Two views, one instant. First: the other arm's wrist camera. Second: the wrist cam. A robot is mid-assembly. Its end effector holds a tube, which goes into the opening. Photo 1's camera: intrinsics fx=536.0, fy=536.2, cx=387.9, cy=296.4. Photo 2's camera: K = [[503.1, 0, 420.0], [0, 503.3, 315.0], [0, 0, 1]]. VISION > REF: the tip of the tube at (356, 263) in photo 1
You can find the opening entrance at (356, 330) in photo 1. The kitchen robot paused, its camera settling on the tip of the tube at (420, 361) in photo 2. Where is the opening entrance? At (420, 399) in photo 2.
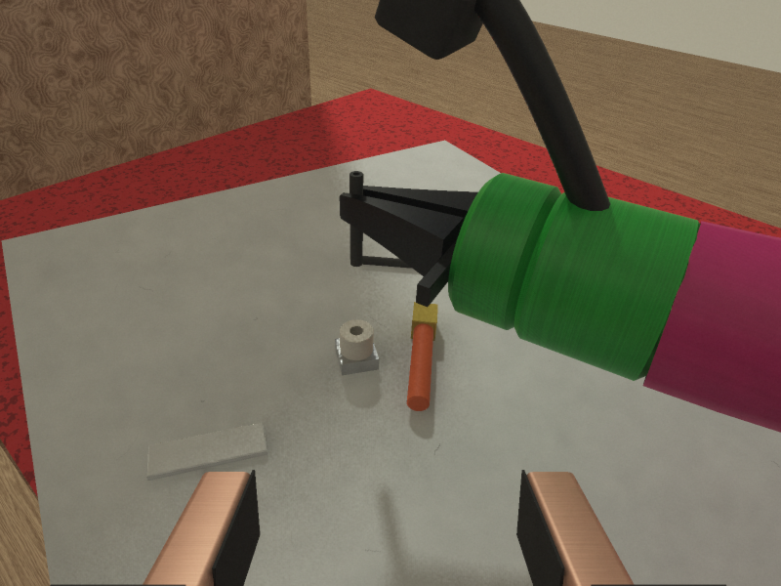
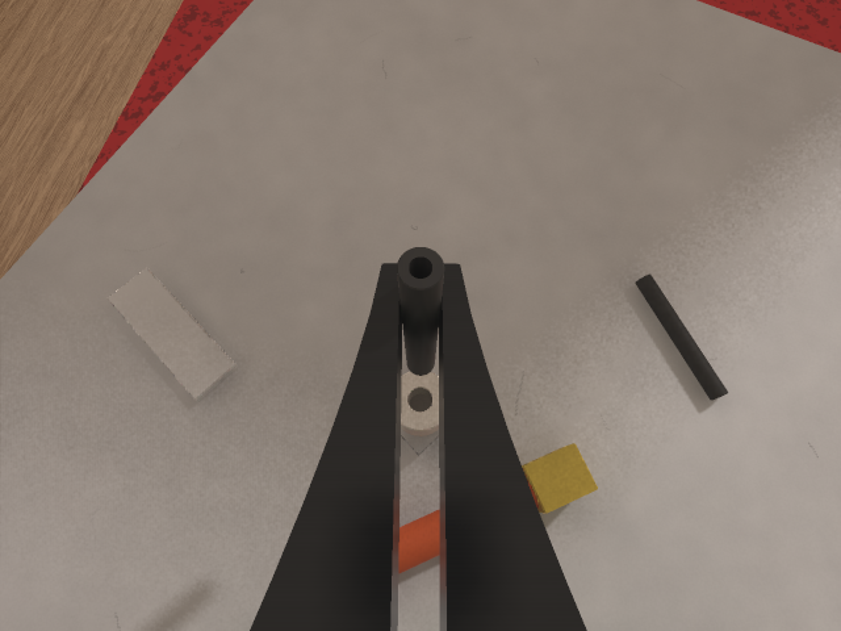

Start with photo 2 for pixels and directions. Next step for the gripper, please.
It's lined up and straight, so guide it straight in.
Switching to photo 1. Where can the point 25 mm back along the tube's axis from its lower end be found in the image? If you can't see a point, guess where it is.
(356, 223)
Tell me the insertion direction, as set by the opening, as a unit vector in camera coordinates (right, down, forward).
[-0.04, 0.78, 0.62]
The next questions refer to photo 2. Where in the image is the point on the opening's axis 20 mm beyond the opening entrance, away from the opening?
(420, 387)
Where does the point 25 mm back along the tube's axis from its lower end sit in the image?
(420, 329)
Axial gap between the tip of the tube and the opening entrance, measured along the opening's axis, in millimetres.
49 mm
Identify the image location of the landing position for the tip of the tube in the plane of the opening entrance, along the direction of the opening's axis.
(420, 398)
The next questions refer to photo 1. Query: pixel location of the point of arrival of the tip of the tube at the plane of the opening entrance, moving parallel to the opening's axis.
(356, 330)
